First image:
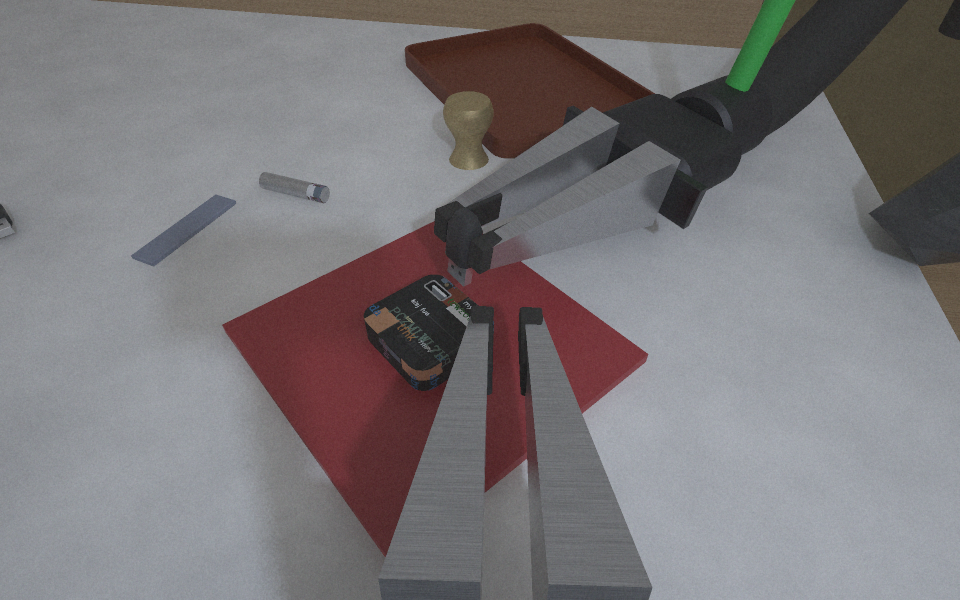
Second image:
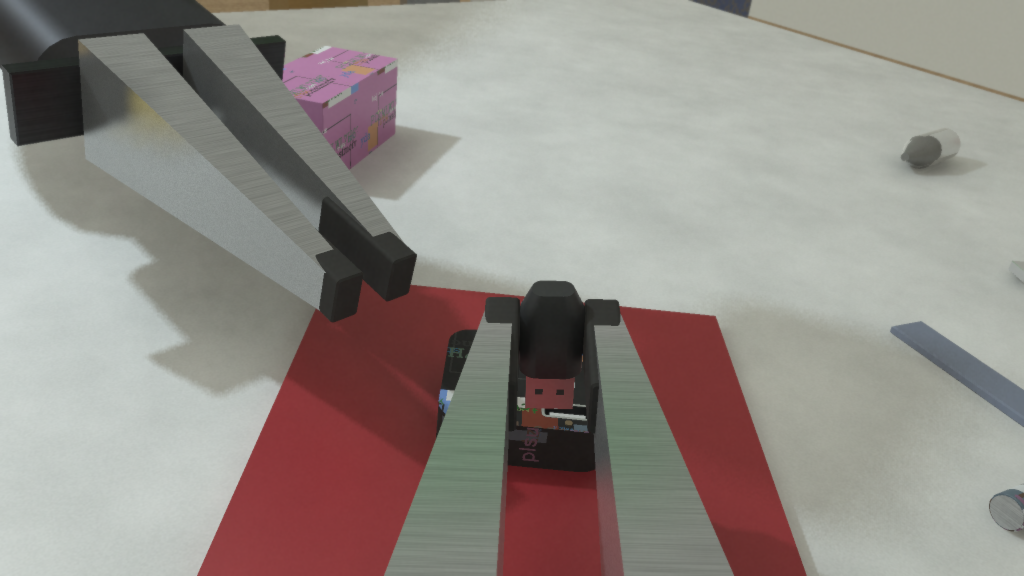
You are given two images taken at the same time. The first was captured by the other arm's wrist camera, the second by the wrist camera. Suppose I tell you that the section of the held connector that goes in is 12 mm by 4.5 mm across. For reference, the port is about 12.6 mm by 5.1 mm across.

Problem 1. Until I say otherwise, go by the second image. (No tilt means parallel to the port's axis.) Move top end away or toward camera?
away

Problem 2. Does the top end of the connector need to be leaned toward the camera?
No

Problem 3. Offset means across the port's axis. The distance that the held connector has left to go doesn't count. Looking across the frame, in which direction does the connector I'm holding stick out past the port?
To the left.

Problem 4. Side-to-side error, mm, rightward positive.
-5 mm

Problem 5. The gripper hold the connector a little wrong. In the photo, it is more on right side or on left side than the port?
Left side

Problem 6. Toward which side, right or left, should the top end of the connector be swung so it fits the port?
right

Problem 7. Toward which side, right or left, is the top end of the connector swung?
left

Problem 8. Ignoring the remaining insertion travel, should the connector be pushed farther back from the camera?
Yes.

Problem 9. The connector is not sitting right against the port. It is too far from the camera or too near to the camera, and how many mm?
Too near to the camera, by 9 mm.
